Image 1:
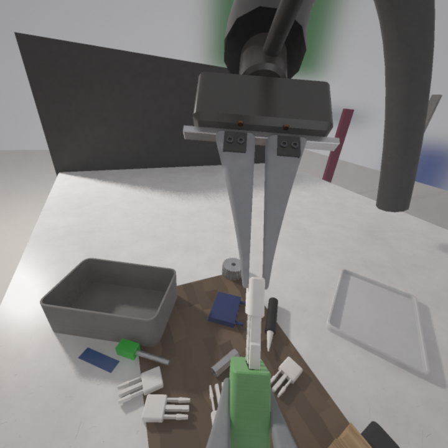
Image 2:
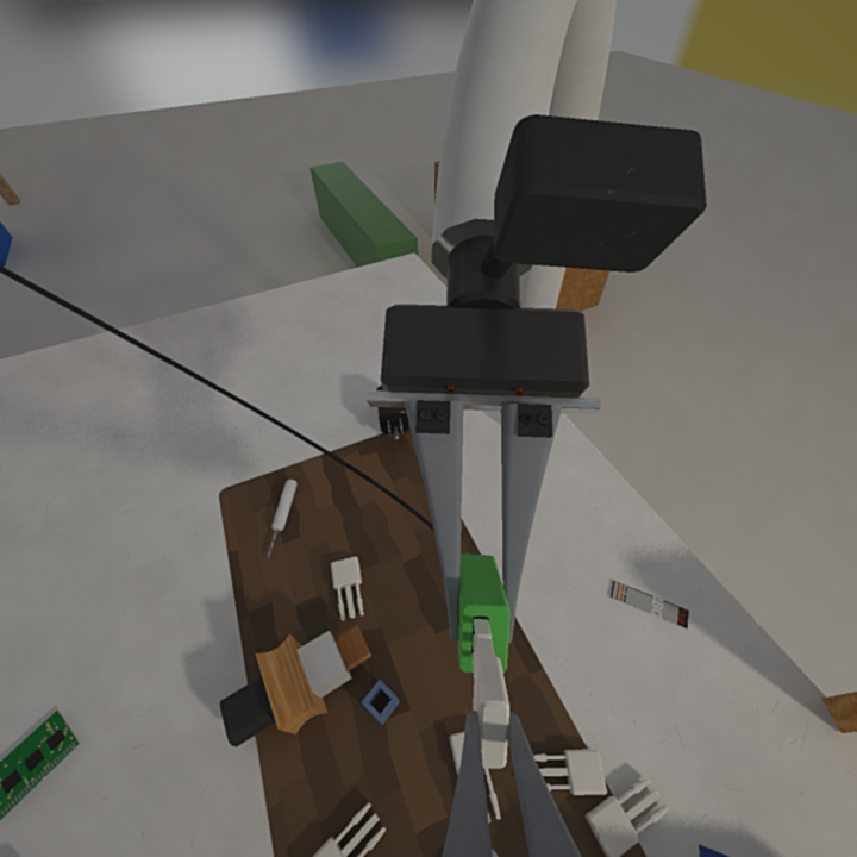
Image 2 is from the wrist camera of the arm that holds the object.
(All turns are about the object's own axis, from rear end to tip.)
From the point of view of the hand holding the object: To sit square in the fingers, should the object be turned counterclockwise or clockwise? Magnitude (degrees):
0°
